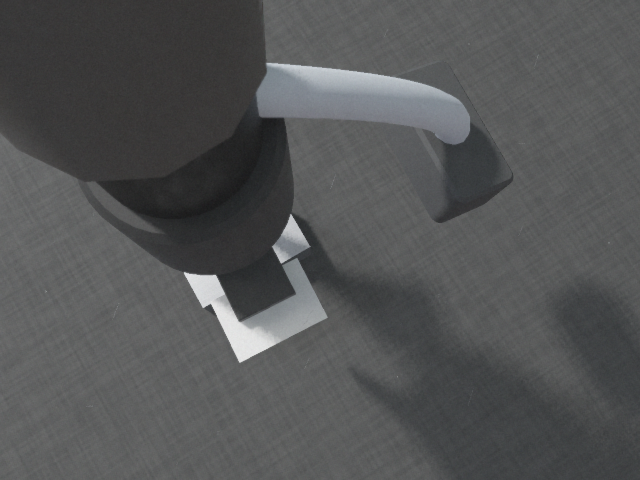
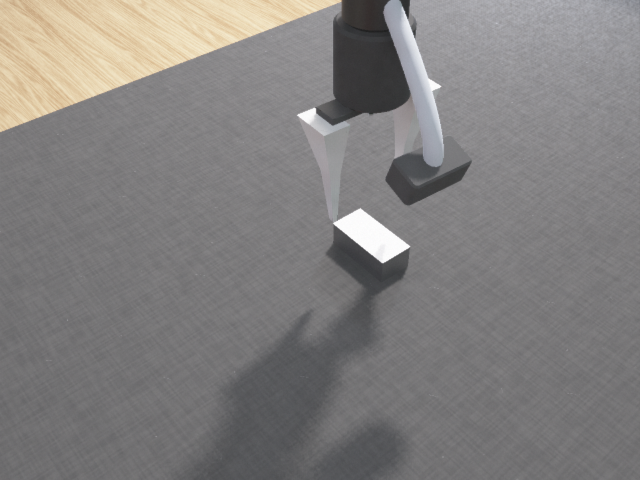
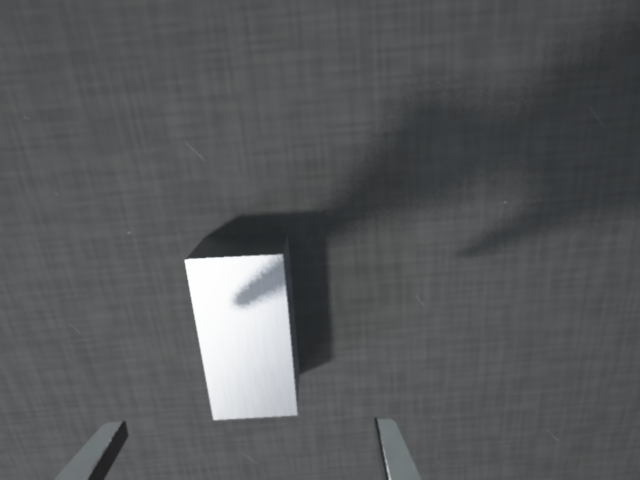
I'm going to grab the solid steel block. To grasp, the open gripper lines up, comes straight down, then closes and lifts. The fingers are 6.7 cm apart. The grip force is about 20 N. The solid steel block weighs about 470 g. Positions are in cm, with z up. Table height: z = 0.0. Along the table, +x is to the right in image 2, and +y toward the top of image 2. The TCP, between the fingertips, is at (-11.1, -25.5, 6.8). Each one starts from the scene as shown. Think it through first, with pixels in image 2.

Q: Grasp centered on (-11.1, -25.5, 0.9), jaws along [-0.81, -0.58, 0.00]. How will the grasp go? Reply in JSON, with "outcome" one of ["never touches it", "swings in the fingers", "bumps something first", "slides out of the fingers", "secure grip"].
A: Open fingertips: (335, 267) and (391, 237)
Their height above the table: 0.9 cm
Way in: clear.
The fingers overlap it by 1.6 cm from their tips.
Width at the pads: 3.3 cm
Once gripped, the pads press on it head-on.
Weight: about 470 g
Center of mass: (370, 244), 0.2 cm horizontally from the middle of where it's gripped
The pads can hold that.
Answer: {"outcome": "secure grip"}

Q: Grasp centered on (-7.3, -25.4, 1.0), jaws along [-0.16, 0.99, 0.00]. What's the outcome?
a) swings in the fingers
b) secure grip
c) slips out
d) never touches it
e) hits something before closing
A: Open fingertips: (396, 226) and (413, 275)
Their height above the table: 1.0 cm
Way in: clear.
The fingers overlap it by 1.5 cm from their tips.
They meet a corner or a slope.
That's too steep for friction to hold.
Answer: c

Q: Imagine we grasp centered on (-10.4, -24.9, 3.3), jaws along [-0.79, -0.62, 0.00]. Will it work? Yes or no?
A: Open fingertips: (345, 244) and (399, 214)
Their height above the table: 3.3 cm
Way in: clear.
Between the pads: nothing. They close 0.7 cm short of it.
Answer: No

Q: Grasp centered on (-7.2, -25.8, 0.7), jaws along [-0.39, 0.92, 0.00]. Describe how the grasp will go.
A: Open fingertips: (389, 233) and (422, 278)
Their height above the table: 0.7 cm
Way in: clear.
The fingers overlap it by 1.8 cm from their tips.
They meet a corner or a slope.
That's too steep for friction to hold.
Answer: It slips out as the fingers close.

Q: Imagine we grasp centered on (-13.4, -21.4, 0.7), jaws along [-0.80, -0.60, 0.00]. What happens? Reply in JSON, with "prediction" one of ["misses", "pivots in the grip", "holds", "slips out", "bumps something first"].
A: Open fingertips: (311, 239) and (364, 211)
Their height above the table: 0.7 cm
Way in: clear.
Between the pads: nothing. They close 0.7 cm to the side of it.
Answer: {"prediction": "misses"}

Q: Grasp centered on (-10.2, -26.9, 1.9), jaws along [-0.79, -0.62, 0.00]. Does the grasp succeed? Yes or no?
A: Open fingertips: (347, 270) and (401, 238)
Their height above the table: 1.9 cm
Way in: clear.
The fingers overlap it by 0.6 cm from their tips.
Width at the pads: 3.4 cm
Once gripped, the pads press on it about 5° from head-on.
Weight: about 470 g
Center of mass: (370, 244), 1.7 cm horizontally from the middle of where it's gripped
The pads can hold that.
Answer: Yes
